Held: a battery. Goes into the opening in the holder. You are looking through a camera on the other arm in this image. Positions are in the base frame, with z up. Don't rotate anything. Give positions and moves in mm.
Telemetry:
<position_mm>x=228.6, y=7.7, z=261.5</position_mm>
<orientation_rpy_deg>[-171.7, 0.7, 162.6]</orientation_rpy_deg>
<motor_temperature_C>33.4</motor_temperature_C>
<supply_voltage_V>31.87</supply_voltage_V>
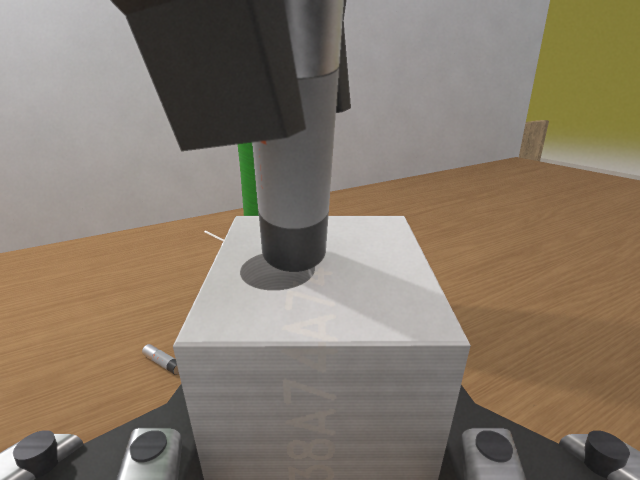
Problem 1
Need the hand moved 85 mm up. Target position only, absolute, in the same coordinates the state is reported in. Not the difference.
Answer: x=228.6, y=7.7, z=346.5
